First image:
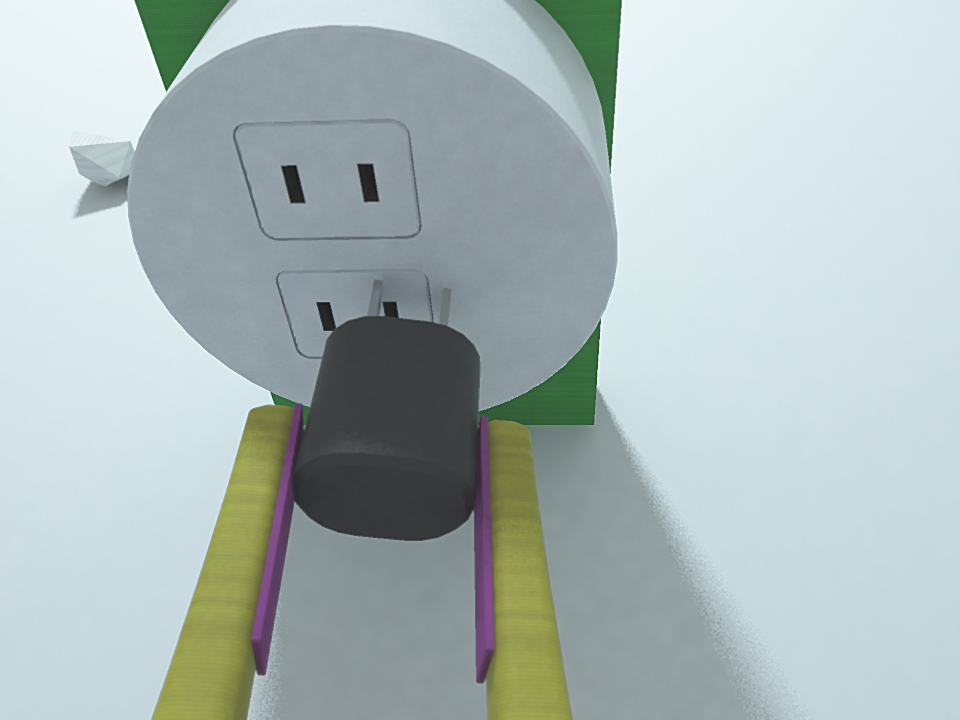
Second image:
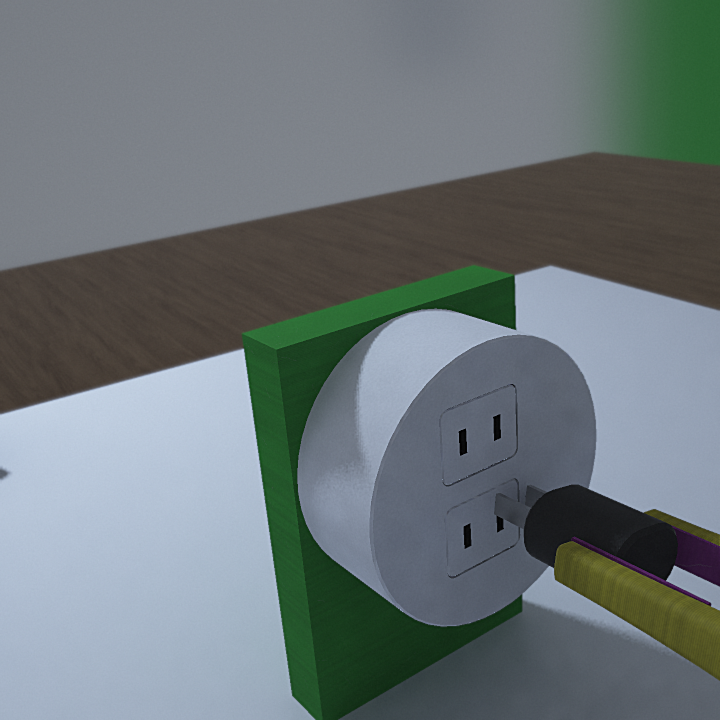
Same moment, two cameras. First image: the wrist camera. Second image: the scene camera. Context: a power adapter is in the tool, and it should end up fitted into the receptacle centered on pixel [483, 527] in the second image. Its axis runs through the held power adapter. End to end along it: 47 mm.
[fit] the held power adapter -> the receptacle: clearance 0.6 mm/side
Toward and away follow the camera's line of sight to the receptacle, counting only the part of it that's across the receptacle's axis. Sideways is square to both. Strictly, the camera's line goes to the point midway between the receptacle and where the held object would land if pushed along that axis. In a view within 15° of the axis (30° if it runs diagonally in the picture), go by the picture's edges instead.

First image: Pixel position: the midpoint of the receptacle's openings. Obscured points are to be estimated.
(359, 316)

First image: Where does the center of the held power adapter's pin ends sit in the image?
(411, 295)

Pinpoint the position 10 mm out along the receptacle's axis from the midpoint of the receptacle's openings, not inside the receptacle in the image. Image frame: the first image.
(350, 352)

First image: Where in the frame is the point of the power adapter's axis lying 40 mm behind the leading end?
(387, 465)

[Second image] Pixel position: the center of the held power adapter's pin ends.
(511, 498)

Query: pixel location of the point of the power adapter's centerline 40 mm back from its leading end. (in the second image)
(624, 553)

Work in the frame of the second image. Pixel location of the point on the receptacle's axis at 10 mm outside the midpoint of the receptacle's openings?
(508, 541)

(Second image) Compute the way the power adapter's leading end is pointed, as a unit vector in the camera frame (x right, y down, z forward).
[-0.59, -0.23, 0.77]

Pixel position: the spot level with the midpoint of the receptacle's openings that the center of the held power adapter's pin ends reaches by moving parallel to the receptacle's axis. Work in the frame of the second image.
(510, 498)

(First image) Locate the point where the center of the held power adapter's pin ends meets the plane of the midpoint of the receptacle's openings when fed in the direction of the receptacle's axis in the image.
(412, 294)

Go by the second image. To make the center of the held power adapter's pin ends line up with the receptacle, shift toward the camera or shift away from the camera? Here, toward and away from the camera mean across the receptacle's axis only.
toward

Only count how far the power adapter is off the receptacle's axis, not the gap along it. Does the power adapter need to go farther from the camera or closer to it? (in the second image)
Closer to the camera, by 4.6 mm.

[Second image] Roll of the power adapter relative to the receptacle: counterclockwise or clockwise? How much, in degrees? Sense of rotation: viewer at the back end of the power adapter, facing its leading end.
clockwise, 10.4 degrees

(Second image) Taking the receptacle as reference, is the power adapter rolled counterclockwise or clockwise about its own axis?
clockwise

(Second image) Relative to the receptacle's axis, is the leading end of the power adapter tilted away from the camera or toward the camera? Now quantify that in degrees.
toward, 0.3 degrees

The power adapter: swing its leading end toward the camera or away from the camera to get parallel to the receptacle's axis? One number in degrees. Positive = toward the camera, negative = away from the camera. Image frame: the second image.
-0.3

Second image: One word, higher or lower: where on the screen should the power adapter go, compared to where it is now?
lower

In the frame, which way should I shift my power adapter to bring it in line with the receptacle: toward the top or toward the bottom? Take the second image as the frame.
bottom

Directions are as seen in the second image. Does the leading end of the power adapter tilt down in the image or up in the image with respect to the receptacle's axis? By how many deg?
down, 1.1 degrees

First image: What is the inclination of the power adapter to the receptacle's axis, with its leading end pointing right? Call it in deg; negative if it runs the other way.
-0.7
